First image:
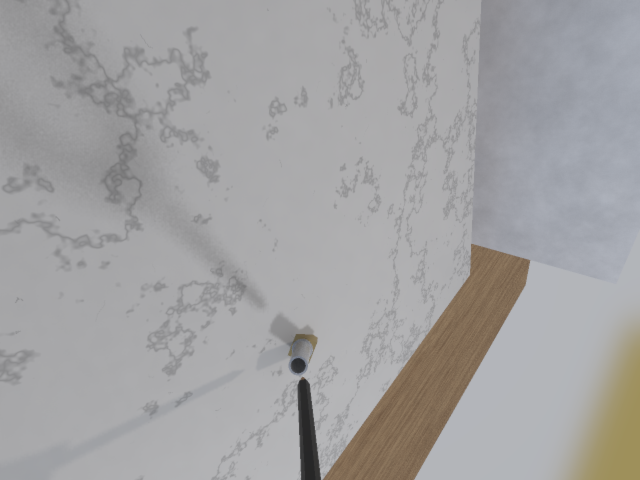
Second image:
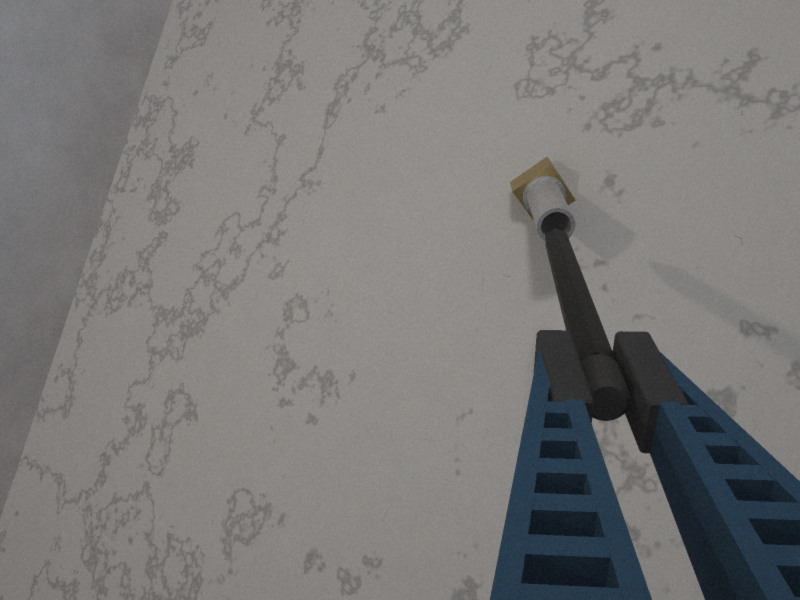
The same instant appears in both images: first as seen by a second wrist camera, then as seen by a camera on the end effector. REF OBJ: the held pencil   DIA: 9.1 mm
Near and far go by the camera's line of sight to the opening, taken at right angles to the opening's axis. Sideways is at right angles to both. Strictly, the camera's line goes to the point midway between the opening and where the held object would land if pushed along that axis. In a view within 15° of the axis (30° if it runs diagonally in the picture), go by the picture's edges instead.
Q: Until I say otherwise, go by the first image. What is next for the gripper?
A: Swing the held pencil's tail end 8° left and 2° closer to the camera, pivoting on its leading end. Shift the held pencil 5 mm left. Then slide it straight in.
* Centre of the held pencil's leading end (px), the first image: (302,376)
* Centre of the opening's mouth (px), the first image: (298,365)
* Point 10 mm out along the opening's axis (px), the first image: (296,370)
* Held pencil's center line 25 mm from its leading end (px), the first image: (304,394)
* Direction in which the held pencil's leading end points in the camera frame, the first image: [-0.09, -0.06, 0.99]
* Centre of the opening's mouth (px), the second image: (556,226)
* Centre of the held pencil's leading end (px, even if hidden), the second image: (553,232)
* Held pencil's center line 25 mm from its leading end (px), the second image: (558,249)
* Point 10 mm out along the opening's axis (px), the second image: (559,234)
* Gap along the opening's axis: 18 mm
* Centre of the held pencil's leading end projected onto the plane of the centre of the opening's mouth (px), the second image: (547,217)
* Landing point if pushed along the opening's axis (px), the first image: (304,367)
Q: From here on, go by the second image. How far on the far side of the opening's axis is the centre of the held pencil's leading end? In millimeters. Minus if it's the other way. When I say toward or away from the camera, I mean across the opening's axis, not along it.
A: -5
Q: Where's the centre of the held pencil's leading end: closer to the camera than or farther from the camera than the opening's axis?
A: Closer
